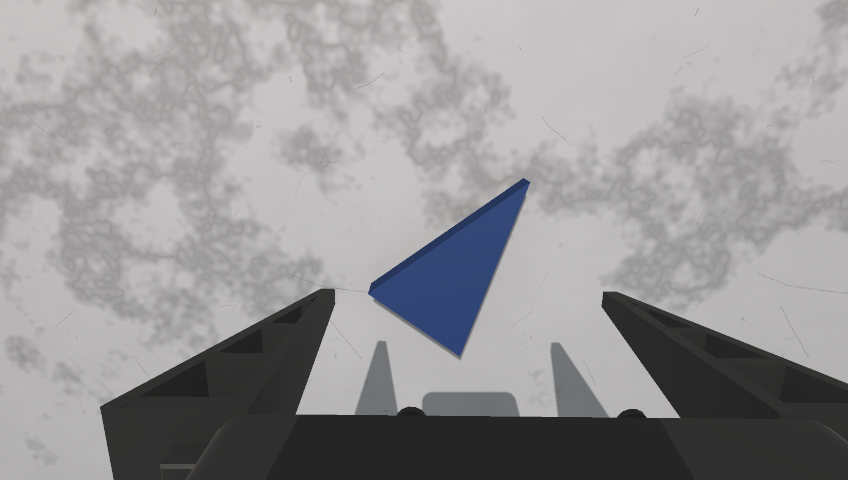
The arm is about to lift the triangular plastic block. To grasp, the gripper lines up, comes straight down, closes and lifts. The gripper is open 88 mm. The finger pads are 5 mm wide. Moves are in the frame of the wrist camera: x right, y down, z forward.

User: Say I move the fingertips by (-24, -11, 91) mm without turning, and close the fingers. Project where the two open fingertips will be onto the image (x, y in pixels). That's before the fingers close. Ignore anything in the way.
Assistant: (322, 253) and (491, 255)

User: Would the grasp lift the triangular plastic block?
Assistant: No

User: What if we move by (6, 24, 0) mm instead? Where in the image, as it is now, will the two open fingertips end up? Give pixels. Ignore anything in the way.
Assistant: (354, 368) and (621, 370)

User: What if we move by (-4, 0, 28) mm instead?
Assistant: (338, 287) and (565, 290)

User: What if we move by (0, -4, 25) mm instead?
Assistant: (347, 276) and (577, 279)

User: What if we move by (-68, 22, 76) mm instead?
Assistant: (226, 321) and (405, 323)

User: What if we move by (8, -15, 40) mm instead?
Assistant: (373, 247) and (586, 249)

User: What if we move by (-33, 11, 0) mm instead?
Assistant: (234, 329) and (502, 331)

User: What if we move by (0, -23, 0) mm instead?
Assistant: (335, 226) and (602, 229)

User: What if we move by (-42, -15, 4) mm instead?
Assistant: (211, 248) and (473, 251)
